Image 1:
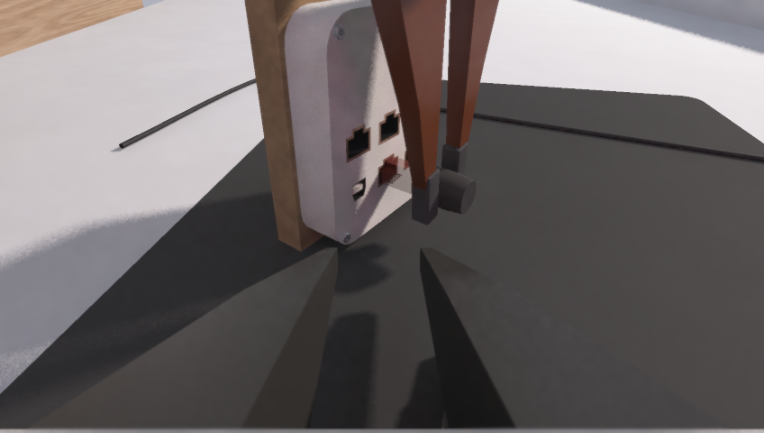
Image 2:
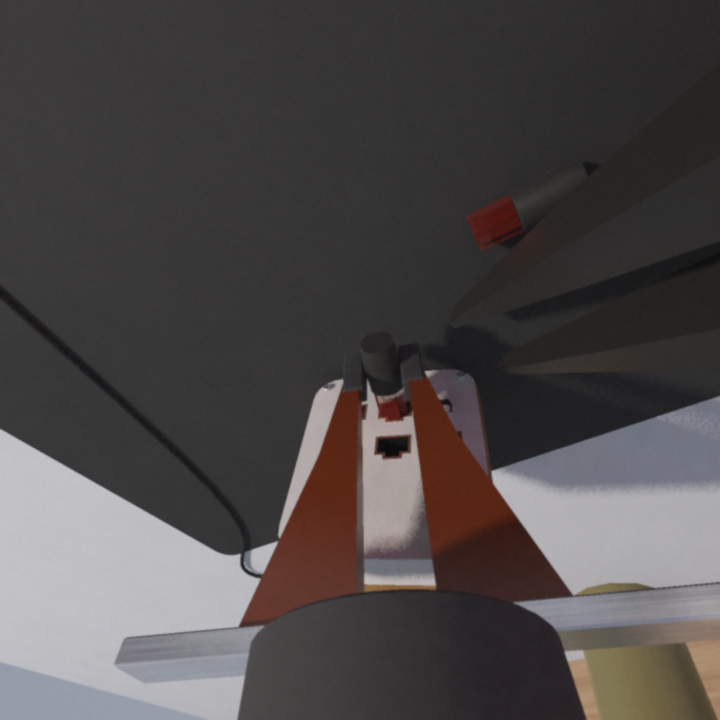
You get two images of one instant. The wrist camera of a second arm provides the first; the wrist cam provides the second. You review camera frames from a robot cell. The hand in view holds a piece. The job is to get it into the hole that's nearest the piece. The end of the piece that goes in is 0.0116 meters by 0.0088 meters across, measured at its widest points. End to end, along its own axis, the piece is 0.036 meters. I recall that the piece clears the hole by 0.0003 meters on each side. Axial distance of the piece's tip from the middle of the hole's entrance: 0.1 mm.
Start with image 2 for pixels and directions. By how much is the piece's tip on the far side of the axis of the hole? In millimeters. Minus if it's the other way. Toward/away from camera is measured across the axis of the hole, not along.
-0.3
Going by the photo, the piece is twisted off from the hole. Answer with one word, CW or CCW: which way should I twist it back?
CW
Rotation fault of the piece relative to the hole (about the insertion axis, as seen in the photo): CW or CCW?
CCW
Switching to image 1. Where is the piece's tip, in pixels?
(389, 170)
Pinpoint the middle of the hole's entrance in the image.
(388, 171)
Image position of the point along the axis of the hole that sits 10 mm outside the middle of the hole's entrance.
(408, 178)
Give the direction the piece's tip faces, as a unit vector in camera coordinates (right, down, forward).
[-0.81, -0.33, 0.49]
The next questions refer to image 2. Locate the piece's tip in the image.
(393, 410)
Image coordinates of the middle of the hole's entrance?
(395, 409)
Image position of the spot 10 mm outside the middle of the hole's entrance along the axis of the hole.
(390, 392)
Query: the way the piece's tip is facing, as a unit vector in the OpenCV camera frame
[0.22, 0.76, 0.61]
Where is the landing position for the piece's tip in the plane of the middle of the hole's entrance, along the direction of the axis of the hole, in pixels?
(393, 410)
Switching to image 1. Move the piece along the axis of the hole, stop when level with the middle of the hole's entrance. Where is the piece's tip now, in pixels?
(388, 169)
